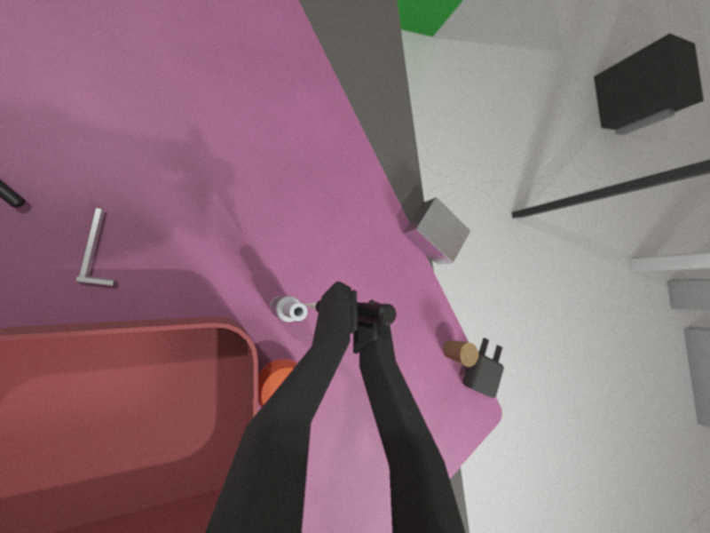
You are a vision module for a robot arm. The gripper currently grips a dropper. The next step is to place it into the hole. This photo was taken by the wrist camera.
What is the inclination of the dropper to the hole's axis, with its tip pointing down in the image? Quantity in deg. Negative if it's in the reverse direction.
0
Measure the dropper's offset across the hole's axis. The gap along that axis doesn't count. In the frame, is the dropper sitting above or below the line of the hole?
Above
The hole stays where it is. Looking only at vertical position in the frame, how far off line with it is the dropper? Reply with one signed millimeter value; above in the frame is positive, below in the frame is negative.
+5.0 mm
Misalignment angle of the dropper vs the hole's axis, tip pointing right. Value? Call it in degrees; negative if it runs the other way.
-5
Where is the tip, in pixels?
[305, 304]
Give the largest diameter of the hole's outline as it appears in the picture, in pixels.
10 px
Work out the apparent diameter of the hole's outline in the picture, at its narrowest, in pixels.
10 px
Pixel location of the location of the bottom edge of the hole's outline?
[298, 316]
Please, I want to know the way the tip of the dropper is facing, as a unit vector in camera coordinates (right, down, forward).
[-0.48, 0.07, 0.87]
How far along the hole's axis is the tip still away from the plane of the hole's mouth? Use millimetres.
Unclear when looking along the axis: probably 8 to 29 mm. A look from the side would settle it.
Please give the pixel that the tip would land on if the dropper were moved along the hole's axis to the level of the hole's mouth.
[300, 303]
